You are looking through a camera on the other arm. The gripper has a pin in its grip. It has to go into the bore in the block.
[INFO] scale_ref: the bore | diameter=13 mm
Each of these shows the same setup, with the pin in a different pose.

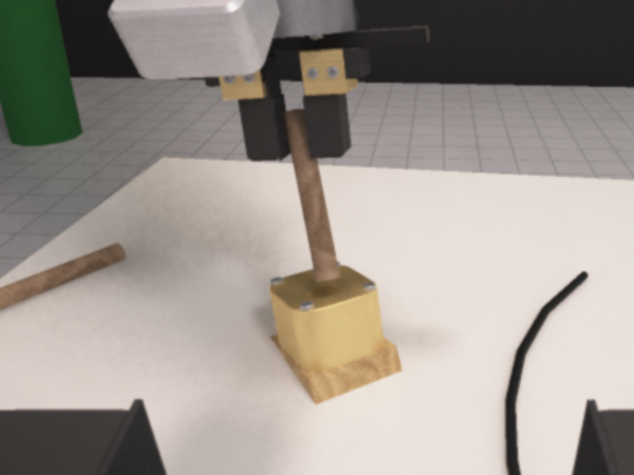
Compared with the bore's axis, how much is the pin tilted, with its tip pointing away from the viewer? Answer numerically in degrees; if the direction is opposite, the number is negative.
-22
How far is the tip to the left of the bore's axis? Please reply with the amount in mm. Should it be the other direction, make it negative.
-3
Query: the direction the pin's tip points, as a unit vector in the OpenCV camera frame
[0.20, 0.98, -0.06]

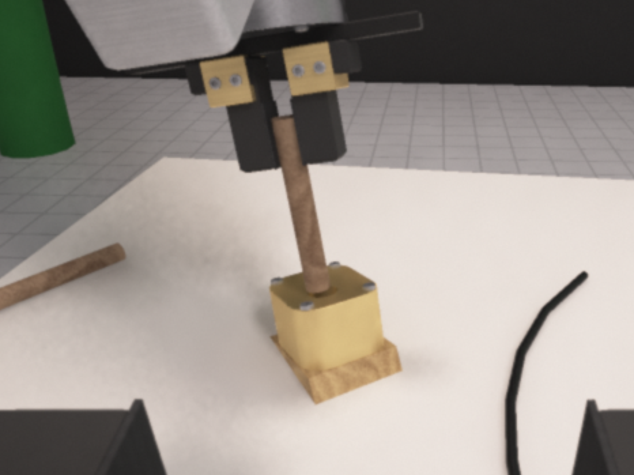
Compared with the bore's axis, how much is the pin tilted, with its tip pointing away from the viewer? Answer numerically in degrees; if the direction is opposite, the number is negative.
3
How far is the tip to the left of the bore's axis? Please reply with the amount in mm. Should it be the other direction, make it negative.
2
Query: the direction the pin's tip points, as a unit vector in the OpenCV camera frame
[0.11, 0.93, 0.36]

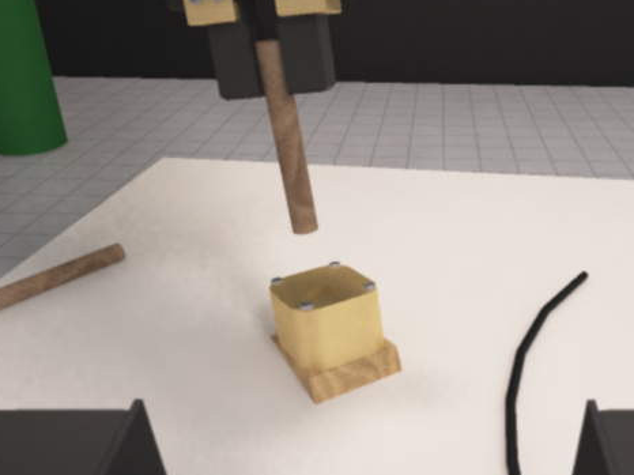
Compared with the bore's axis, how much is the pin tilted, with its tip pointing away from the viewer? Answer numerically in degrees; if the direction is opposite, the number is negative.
5
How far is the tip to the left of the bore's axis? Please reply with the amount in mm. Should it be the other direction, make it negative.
3
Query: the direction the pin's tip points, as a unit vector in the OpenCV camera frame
[0.10, 0.91, 0.39]

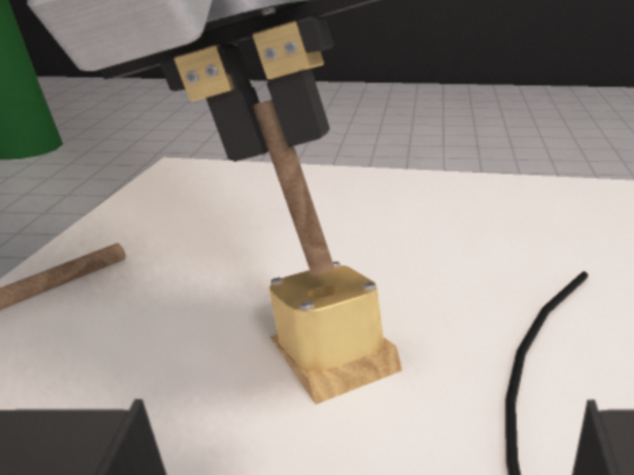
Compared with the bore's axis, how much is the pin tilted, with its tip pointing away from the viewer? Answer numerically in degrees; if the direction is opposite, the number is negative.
-3
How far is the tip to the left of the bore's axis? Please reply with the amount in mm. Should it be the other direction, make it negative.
-1
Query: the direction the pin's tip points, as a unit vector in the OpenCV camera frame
[0.26, 0.92, 0.28]

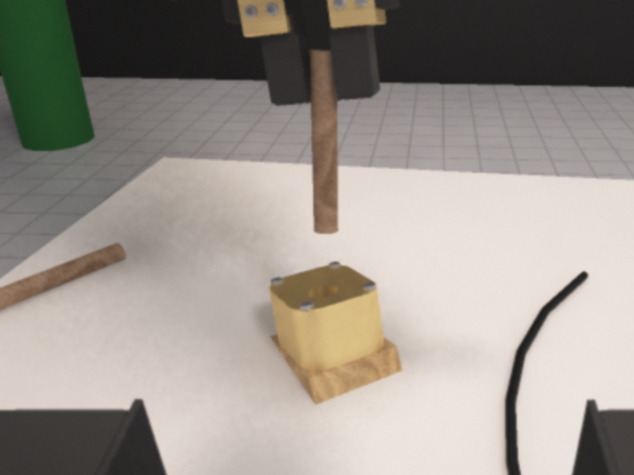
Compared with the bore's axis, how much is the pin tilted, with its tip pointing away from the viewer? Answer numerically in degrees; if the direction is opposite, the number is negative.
2
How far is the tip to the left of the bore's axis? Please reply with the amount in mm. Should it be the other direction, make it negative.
-5
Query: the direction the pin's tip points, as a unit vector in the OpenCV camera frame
[-0.04, 0.95, 0.31]

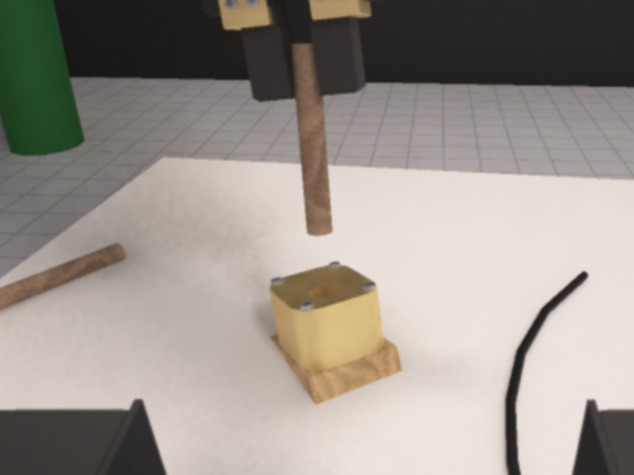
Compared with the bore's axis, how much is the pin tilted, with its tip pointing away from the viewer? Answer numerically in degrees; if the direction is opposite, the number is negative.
1
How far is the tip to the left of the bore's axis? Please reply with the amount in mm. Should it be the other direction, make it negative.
-2
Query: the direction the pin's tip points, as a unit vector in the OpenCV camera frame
[0.02, 0.95, 0.31]

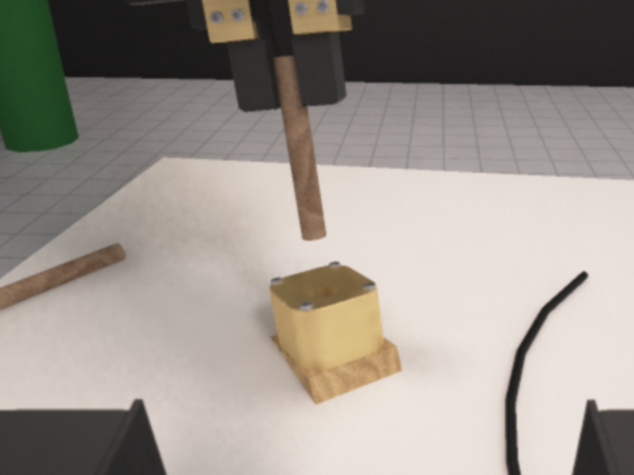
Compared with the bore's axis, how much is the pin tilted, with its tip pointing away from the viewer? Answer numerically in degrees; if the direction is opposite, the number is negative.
0
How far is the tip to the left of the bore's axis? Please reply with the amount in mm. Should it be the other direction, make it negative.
0
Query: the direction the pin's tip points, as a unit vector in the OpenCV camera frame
[0.09, 0.95, 0.30]

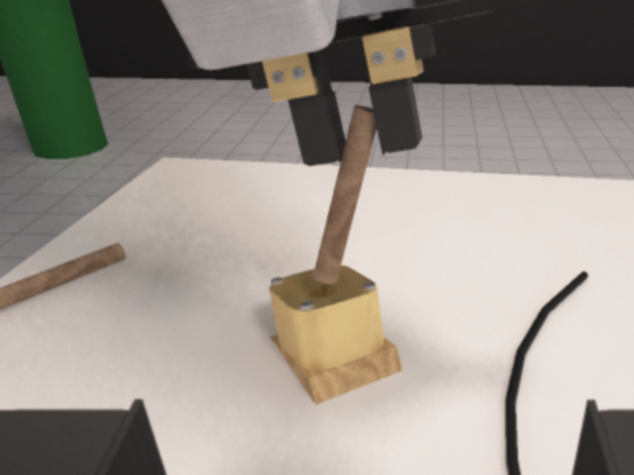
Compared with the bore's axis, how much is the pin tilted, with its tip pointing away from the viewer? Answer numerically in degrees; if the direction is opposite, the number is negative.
7
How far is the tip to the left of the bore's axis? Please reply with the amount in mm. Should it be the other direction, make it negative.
-2
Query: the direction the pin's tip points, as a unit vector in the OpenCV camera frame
[-0.28, 0.90, 0.33]
